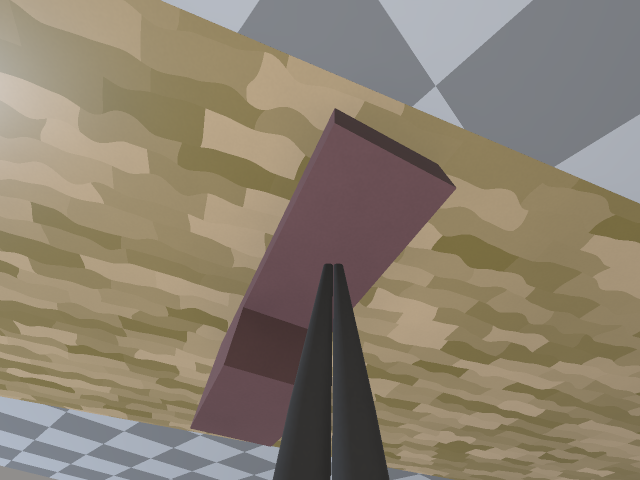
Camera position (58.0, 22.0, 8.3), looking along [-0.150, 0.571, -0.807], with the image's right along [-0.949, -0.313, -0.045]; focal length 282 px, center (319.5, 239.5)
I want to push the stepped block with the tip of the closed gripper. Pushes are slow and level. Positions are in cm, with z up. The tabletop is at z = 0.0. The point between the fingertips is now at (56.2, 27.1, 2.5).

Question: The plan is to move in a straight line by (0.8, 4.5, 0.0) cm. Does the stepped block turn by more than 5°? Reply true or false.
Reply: false
